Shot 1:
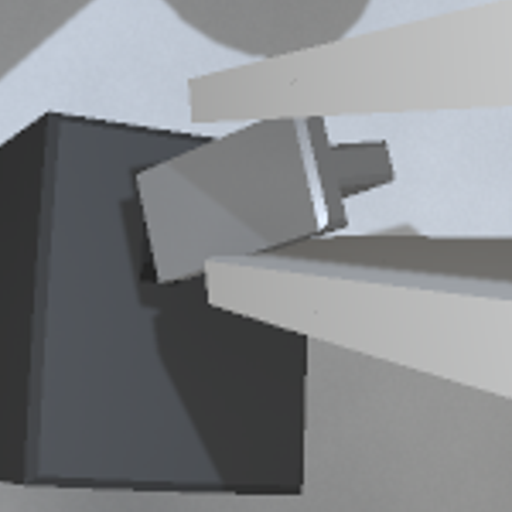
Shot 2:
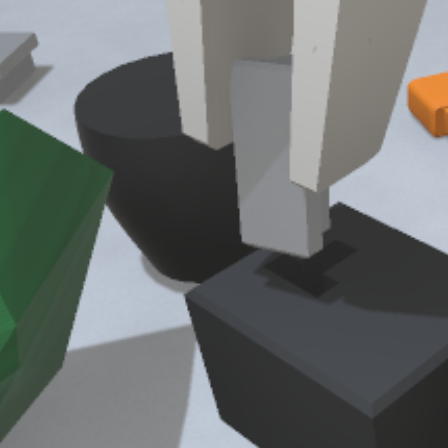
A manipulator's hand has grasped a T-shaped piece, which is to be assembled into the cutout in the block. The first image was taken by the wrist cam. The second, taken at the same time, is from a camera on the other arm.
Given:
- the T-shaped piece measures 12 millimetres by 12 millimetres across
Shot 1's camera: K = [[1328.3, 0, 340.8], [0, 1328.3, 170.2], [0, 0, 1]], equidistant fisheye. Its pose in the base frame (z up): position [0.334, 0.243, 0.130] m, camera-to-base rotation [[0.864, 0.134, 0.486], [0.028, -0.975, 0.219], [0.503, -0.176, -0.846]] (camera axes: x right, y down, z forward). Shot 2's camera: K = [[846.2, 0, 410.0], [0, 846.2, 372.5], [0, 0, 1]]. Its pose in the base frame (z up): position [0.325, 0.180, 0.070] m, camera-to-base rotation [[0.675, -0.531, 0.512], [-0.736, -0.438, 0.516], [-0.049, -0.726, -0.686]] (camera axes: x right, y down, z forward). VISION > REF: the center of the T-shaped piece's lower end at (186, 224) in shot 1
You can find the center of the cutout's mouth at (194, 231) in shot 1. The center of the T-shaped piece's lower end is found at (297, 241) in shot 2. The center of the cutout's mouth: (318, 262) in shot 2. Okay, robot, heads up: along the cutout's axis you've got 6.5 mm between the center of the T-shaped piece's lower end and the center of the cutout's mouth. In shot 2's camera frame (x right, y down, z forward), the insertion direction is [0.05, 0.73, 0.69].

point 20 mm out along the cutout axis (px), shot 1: (273, 205)
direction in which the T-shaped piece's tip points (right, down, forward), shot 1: [-0.69, 0.25, 0.68]
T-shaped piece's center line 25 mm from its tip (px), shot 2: (289, 71)
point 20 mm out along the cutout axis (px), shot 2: (301, 150)
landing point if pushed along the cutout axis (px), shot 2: (303, 275)
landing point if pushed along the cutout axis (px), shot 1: (163, 232)
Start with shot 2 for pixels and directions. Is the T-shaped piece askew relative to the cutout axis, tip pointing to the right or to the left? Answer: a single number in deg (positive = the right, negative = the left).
-6.4
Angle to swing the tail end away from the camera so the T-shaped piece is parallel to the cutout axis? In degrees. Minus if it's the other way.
-13.5
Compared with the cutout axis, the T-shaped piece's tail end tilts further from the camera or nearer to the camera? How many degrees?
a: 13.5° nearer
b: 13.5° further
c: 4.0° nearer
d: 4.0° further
b
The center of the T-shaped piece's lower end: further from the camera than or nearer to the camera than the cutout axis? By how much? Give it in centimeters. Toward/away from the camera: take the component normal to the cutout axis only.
nearer, 0.28 cm
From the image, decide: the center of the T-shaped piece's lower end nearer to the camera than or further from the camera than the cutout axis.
nearer
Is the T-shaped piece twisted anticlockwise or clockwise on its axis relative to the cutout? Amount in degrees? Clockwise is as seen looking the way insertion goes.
anticlockwise, 14.9°
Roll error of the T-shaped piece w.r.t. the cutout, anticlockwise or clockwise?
anticlockwise
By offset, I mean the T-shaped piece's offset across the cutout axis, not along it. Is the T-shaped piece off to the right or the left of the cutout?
It's off to the left.
